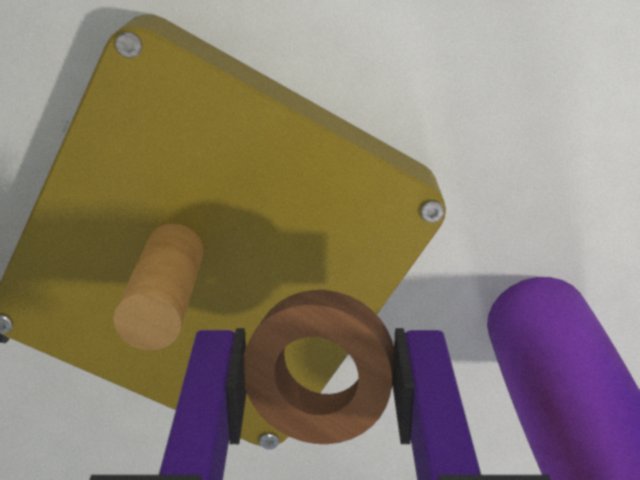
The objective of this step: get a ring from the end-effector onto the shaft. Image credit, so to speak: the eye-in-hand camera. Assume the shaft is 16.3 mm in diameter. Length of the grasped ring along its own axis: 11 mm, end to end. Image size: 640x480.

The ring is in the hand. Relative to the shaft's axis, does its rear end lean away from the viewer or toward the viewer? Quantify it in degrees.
Toward, 9°

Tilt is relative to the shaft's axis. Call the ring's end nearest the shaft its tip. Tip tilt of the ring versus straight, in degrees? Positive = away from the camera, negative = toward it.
+9°

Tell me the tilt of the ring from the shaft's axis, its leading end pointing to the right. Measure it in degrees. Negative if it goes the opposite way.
12

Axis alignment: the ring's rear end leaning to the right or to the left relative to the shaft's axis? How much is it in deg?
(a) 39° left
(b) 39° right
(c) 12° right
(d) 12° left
d

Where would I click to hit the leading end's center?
(323, 357)

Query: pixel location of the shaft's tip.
(147, 322)

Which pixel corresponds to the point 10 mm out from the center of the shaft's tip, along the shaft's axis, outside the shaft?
(138, 346)

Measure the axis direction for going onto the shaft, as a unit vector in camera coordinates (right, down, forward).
[0.00, -0.45, 0.89]

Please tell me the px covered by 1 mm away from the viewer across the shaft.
3.4

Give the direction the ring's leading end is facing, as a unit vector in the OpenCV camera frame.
[0.18, -0.27, 0.95]

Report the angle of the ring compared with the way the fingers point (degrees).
15°

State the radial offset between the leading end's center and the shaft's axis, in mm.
43.3 mm
